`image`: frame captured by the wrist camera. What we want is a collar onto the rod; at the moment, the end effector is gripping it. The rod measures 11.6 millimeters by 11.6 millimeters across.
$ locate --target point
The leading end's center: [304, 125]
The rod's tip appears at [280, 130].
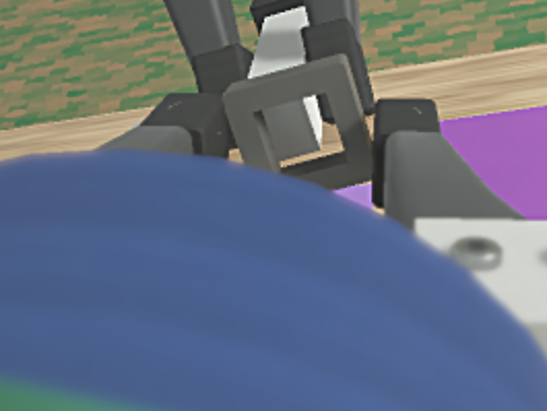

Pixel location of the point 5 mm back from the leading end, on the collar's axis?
[301, 133]
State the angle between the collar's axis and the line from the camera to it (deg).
18°
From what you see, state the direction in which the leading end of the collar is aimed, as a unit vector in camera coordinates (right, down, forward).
[-0.02, -0.31, 0.95]
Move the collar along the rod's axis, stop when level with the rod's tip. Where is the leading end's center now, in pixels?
[305, 120]
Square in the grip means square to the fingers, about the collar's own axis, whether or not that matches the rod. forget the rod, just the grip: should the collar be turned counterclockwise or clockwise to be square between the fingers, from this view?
clockwise
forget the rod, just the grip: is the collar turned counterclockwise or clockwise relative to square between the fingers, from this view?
counterclockwise
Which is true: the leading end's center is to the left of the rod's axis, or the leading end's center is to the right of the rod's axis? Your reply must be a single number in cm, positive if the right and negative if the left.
0.42
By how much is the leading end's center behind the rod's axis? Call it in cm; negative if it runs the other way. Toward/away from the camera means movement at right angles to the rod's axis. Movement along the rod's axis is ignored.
-0.27
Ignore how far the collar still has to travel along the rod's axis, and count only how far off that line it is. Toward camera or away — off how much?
2.7 mm toward the camera.
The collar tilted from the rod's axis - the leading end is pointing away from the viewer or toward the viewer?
away
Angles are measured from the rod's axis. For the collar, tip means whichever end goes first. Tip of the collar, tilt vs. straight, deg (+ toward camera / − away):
-4°
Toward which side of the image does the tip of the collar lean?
Right
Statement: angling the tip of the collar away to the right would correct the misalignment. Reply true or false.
false
